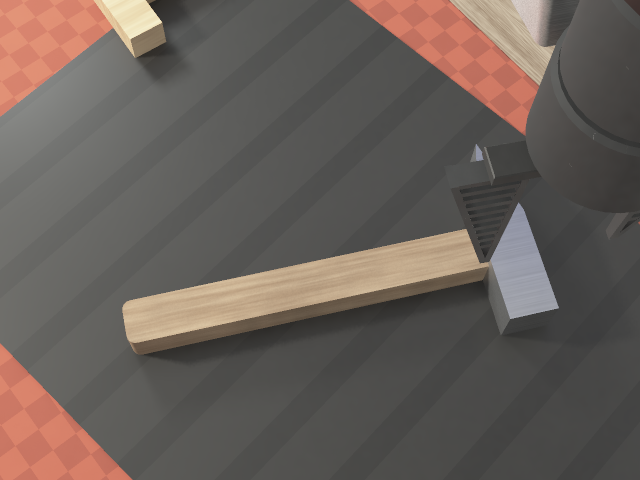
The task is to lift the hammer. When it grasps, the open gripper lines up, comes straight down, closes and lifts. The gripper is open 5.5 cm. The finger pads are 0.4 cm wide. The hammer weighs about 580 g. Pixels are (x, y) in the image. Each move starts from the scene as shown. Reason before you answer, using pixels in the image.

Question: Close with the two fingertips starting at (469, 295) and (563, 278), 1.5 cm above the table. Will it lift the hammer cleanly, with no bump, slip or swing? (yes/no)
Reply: Way in: clear.
The fingers overlap it by 1.3 cm from their tips.
Width at the pads: 2.7 cm
Once gripped, the pads press on it head-on.
Weight: about 580 g
Center of mass: (483, 256), 2.6 cm horizontally from the middle of where it's gripped
The pads can hold that.
Answer: yes

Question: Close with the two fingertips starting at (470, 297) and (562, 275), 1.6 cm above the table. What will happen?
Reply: Way in: clear.
The fingers overlap it by 1.2 cm from their tips.
Width at the pads: 2.7 cm
Once gripped, the pads press on it head-on.
Weight: about 580 g
Center of mass: (483, 256), 2.6 cm horizontally from the middle of where it's gripped
The pads can hold that.
Answer: It's held firmly, and lifts cleanly.
